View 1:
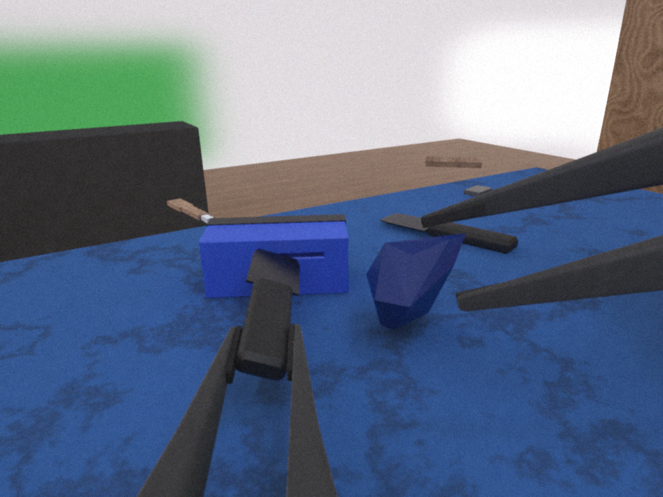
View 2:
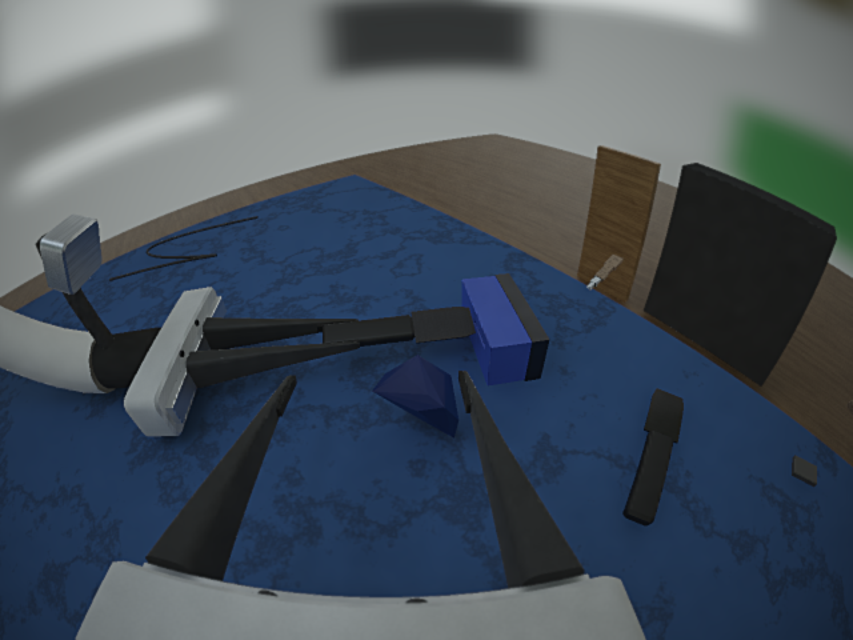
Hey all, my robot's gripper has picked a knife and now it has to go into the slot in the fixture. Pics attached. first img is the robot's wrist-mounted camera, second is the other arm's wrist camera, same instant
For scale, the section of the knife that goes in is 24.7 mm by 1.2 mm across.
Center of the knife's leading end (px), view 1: (277, 254)
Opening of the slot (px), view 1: (299, 255)
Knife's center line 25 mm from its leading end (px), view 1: (274, 273)
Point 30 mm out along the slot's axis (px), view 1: (298, 279)
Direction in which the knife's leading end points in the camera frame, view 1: [-0.05, -0.38, 0.92]
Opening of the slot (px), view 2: (479, 332)
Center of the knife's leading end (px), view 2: (472, 320)
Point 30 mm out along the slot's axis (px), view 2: (434, 338)
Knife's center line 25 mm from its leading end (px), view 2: (436, 324)
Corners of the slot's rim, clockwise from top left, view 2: (474, 319), (484, 344), (483, 346), (474, 322)
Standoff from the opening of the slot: 1.7 mm
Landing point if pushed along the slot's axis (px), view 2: (474, 319)
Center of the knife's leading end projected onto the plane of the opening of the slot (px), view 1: (277, 253)
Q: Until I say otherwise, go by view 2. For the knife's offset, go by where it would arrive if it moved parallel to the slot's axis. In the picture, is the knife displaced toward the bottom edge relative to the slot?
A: No
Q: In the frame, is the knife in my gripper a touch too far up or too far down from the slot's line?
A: up
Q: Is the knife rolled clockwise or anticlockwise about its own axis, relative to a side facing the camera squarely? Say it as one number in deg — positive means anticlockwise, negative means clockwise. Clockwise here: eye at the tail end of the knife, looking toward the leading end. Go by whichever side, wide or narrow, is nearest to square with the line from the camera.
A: 32.1
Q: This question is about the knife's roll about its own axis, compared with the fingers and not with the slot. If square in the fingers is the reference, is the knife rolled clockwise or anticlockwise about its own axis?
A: Clockwise
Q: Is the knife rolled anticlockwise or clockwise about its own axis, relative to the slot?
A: Clockwise
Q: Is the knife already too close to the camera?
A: No
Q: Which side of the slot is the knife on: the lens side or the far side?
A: the far side
